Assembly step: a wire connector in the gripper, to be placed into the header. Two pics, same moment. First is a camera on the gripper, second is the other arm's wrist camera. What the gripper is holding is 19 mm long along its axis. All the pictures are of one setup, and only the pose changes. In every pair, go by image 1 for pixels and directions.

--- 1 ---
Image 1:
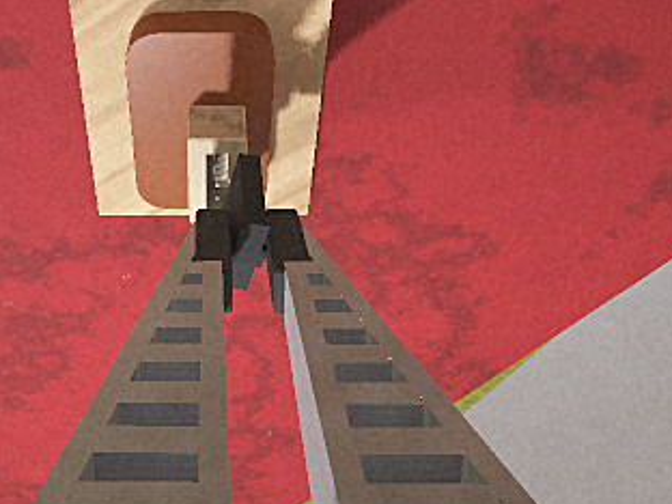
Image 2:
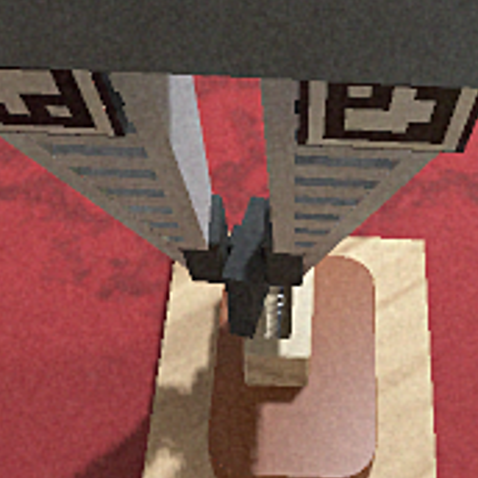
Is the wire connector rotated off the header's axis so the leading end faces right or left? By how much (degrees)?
0.0 degrees
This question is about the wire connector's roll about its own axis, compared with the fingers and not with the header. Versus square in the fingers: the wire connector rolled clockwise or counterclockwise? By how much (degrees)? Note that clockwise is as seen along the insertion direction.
11.6 degrees clockwise
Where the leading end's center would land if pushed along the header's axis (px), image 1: (240,182)

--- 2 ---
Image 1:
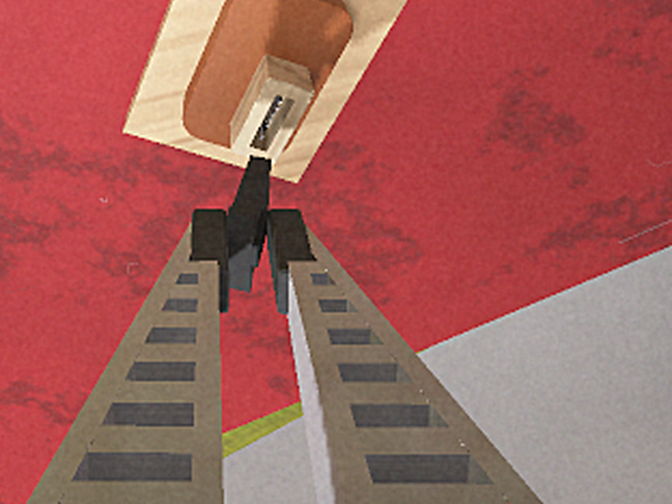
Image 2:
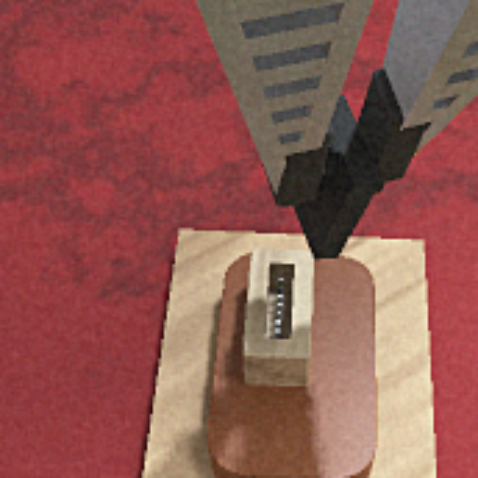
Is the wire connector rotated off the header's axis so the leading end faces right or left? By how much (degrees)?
15.0 degrees right
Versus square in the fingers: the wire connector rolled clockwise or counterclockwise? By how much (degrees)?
0.6 degrees clockwise
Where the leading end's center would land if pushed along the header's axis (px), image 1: (252,119)

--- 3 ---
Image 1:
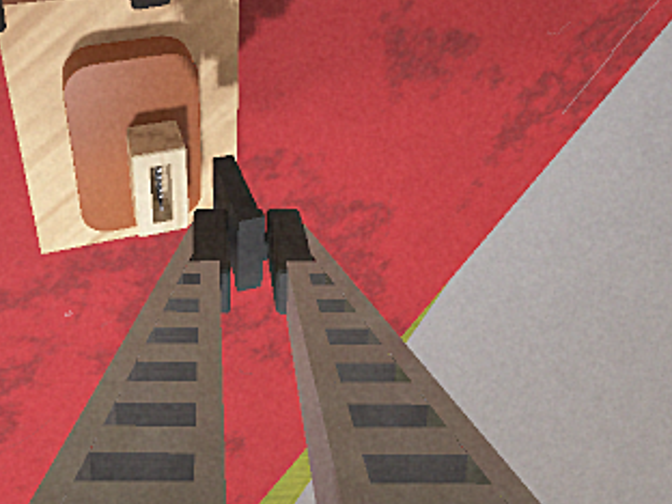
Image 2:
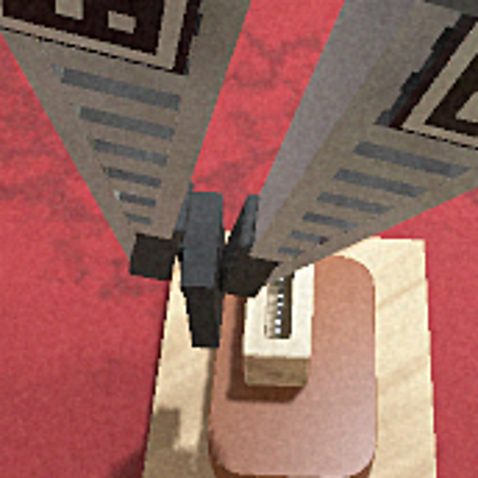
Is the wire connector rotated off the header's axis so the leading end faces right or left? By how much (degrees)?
0.0 degrees
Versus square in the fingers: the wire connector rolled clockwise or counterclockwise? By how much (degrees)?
0.4 degrees counterclockwise
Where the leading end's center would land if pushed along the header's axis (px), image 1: (208,151)

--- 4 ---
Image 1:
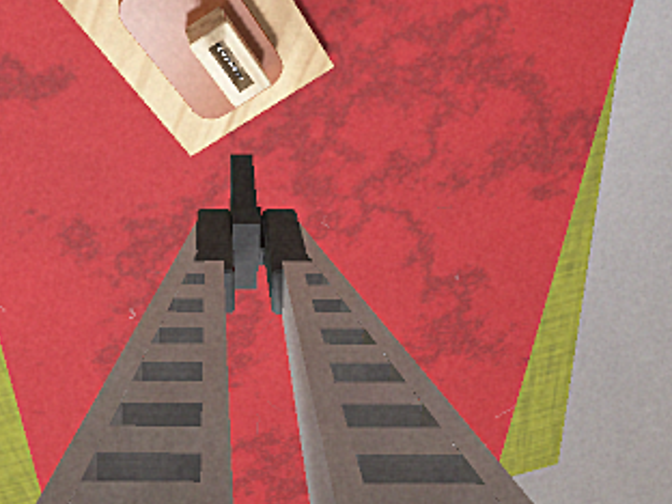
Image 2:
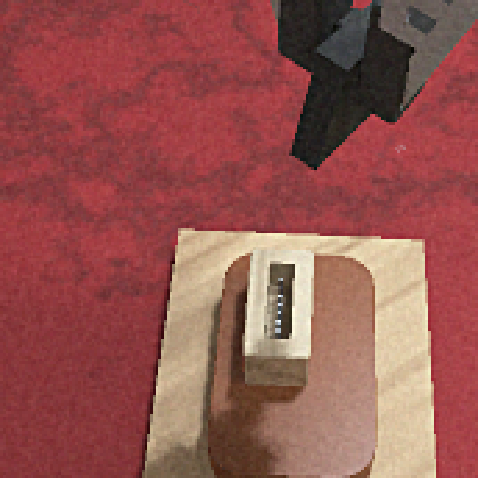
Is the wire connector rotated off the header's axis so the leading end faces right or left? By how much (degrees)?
10.2 degrees right
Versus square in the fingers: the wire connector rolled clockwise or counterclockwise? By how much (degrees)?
0.0 degrees
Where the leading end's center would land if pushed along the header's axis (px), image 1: (209,82)

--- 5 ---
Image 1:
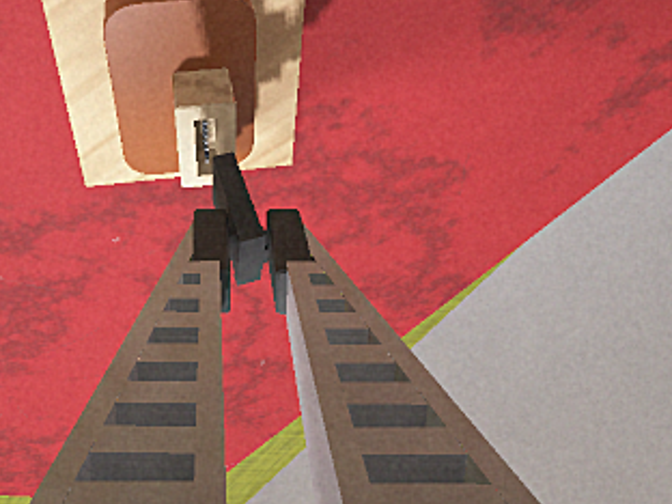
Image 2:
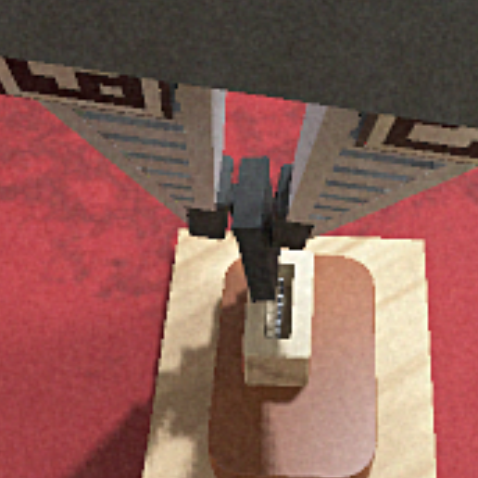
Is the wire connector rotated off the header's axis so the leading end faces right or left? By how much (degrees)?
8.0 degrees left
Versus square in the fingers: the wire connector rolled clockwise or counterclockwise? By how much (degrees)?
0.1 degrees clockwise
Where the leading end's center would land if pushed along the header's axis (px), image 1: (219,157)
